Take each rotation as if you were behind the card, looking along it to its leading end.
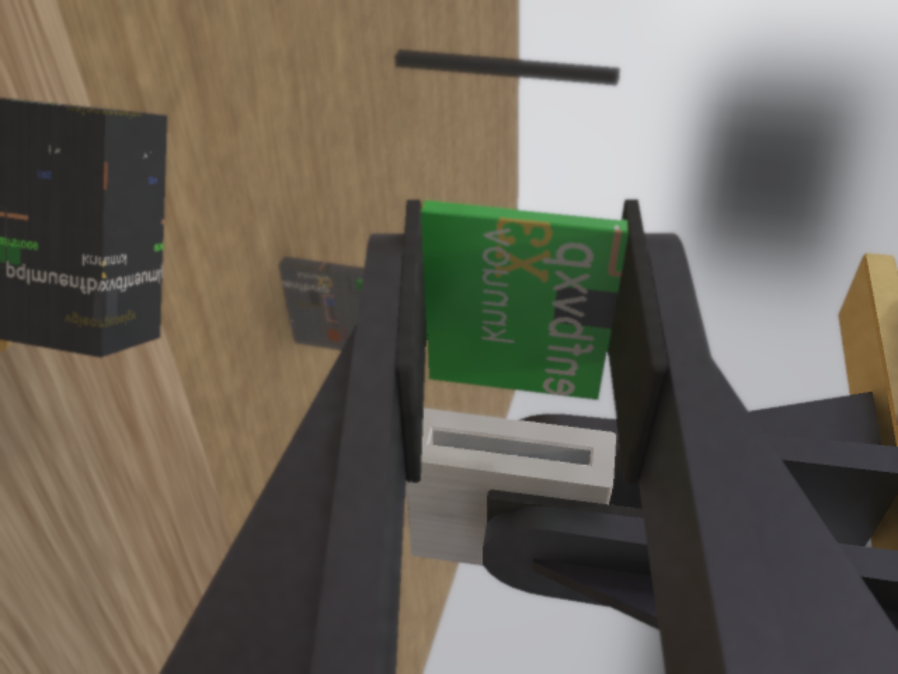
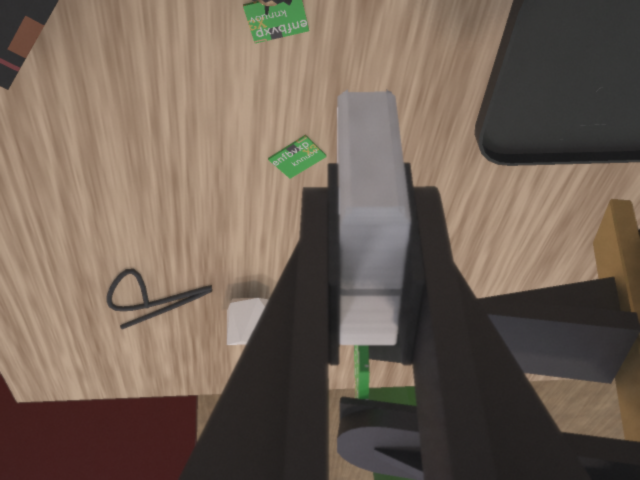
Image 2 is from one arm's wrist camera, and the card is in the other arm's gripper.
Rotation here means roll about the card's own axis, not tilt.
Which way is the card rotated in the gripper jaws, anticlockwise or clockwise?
Clockwise
